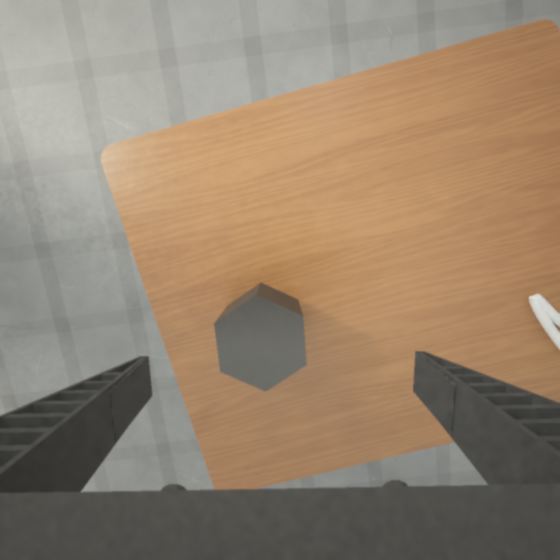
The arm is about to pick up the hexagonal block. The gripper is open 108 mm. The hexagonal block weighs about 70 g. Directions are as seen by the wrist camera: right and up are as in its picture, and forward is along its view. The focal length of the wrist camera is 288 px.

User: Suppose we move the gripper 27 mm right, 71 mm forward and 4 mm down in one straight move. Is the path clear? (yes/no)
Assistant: no

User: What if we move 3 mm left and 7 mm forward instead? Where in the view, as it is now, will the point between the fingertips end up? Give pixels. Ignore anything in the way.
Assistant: [275, 368]

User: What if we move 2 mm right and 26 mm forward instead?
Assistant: [285, 356]

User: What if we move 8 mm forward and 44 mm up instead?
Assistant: [282, 266]
